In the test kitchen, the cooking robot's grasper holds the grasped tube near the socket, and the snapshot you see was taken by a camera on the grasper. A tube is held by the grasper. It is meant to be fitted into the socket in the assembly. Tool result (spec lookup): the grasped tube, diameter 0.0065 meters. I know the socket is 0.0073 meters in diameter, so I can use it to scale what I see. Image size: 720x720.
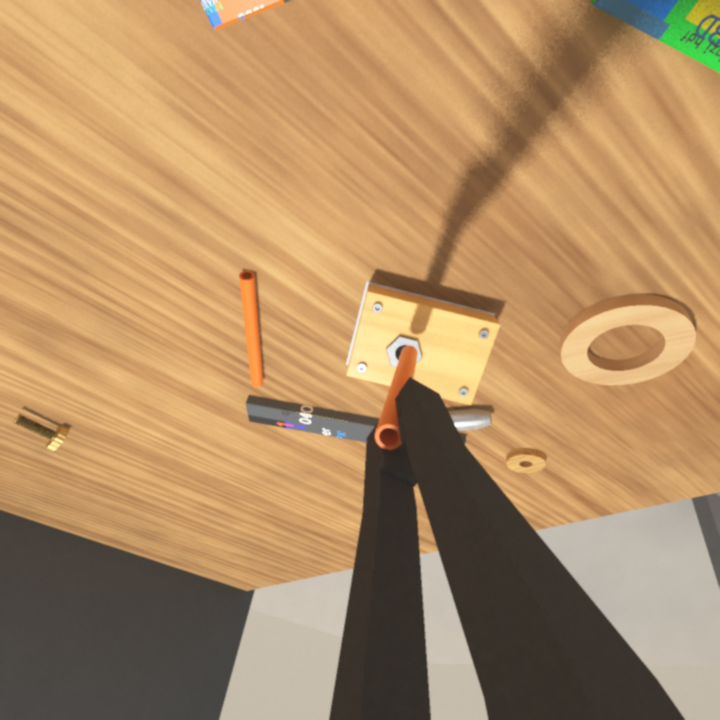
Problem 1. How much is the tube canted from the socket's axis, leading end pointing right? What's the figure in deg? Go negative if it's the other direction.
+6

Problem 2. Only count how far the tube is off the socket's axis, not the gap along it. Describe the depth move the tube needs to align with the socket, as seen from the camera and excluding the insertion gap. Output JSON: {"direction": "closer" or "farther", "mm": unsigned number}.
{"direction": "farther", "mm": 3}

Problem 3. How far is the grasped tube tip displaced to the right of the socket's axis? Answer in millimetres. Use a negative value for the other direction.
+2

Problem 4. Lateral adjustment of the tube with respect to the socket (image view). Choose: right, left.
Left

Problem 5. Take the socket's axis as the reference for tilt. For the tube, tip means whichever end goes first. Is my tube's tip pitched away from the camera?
Yes.
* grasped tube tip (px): (409, 353)
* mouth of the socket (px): (404, 353)
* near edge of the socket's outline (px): (402, 345)
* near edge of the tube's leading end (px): (408, 345)
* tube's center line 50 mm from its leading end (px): (399, 394)
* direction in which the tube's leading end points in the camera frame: [0.15, -0.25, 0.96]
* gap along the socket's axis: 9 mm
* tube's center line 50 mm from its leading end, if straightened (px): (419, 411)
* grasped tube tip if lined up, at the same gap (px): (405, 361)
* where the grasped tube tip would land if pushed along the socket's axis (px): (408, 345)
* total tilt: 9°
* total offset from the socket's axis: 4 mm
